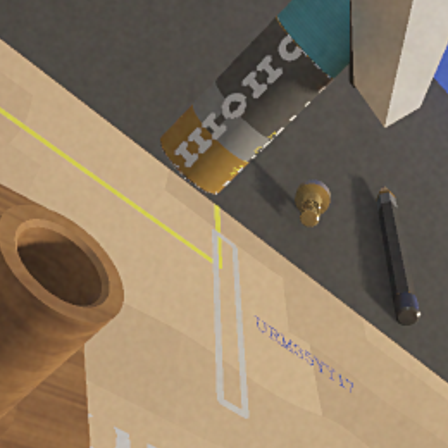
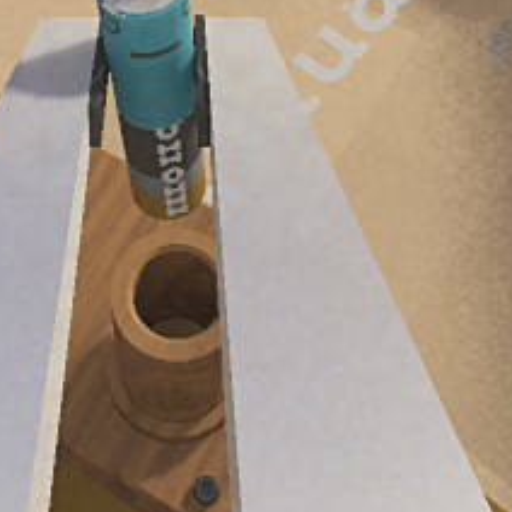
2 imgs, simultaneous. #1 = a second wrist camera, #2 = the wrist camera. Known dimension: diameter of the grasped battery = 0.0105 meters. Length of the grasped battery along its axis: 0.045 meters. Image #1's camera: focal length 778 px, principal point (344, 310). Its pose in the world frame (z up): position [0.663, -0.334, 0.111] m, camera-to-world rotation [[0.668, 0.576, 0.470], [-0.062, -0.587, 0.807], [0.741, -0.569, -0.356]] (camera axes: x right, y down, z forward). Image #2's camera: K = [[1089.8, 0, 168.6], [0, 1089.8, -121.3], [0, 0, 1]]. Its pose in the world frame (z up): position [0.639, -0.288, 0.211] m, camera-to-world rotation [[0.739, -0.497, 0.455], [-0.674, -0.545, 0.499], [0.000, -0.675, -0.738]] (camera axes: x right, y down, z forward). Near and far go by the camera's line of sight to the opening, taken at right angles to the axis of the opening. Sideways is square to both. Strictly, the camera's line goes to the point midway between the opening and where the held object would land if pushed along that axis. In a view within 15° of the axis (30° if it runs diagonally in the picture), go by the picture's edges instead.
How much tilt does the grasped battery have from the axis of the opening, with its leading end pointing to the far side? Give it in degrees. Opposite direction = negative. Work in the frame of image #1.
-5

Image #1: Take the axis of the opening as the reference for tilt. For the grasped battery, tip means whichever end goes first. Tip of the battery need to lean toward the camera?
No

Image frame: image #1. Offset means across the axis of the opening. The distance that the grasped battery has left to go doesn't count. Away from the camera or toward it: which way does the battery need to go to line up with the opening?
toward

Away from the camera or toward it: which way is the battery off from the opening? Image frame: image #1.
away

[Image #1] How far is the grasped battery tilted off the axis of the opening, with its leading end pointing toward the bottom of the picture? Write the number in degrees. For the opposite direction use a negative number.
+2

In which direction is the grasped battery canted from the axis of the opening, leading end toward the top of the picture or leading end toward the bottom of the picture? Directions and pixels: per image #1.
down
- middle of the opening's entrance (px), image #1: (64, 262)
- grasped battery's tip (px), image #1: (188, 166)
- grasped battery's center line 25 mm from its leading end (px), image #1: (320, 32)
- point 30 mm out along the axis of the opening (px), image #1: (213, 119)
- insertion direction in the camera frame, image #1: [-0.74, 0.57, 0.36]
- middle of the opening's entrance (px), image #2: (177, 292)
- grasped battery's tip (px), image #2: (169, 187)
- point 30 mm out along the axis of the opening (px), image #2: (178, 200)
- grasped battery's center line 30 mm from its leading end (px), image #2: (151, 56)
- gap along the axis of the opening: 20.7 mm
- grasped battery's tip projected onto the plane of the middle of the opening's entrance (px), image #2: (169, 249)
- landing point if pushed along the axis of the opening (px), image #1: (93, 256)

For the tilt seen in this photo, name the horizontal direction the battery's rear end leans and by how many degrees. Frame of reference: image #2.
Left, 4°

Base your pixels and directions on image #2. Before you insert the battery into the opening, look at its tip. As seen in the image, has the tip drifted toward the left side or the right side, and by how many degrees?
The right side, 4 degrees
